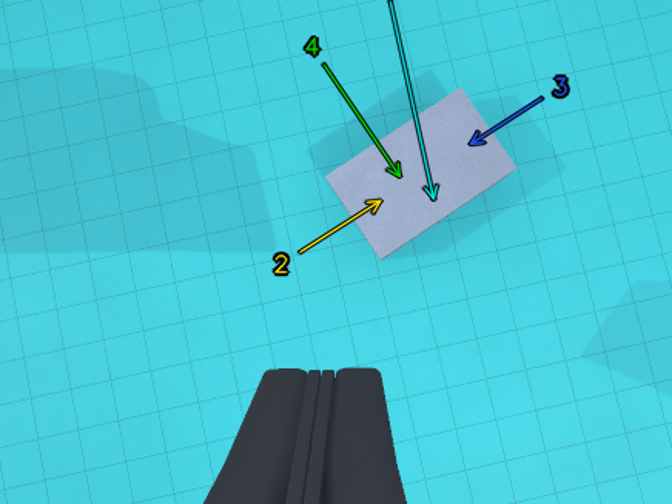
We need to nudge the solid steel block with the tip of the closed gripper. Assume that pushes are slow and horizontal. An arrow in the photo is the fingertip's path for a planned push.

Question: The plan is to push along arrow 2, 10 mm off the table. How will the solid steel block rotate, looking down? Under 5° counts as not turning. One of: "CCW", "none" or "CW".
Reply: none
